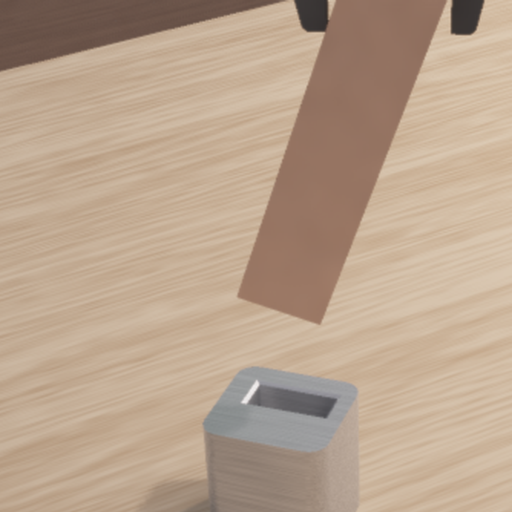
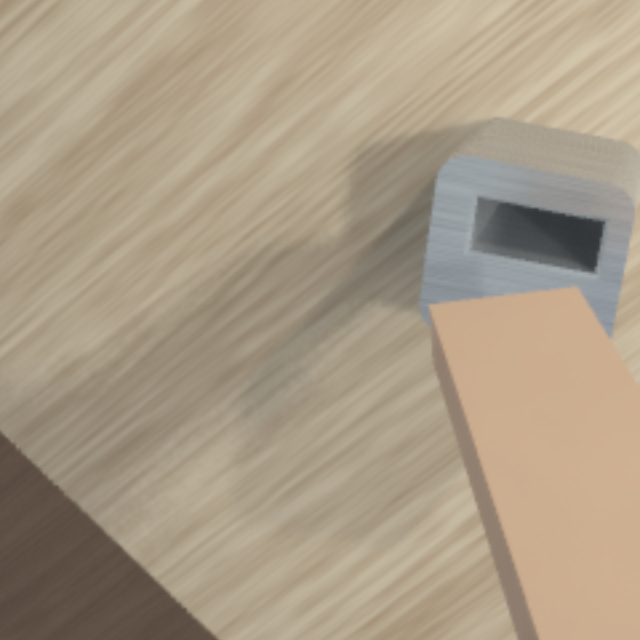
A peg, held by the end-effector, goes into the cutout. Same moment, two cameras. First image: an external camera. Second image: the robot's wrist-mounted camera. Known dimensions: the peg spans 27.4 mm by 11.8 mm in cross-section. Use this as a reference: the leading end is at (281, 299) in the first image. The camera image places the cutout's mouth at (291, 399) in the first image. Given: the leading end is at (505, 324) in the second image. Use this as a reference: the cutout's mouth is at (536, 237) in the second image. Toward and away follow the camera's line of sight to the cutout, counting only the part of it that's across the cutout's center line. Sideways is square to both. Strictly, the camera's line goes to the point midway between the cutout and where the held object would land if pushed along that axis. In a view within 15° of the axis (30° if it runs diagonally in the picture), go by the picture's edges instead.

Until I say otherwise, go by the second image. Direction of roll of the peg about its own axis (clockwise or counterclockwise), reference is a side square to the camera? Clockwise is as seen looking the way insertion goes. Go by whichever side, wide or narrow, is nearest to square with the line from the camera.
clockwise
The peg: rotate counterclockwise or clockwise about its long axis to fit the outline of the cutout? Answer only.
clockwise
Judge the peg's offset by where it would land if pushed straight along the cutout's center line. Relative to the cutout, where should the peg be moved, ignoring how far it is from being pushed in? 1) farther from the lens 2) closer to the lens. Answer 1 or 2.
2
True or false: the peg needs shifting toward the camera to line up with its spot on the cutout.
True
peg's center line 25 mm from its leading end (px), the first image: (304, 238)
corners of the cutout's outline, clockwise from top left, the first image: (259, 382), (337, 396), (325, 416), (245, 401)
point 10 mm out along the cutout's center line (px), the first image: (290, 373)
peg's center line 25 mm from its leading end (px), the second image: (534, 386)
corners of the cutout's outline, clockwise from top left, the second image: (477, 198), (604, 222), (594, 275), (468, 251)
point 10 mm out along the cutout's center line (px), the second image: (530, 250)
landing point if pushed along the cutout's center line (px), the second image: (534, 260)
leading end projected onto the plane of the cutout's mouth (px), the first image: (286, 407)
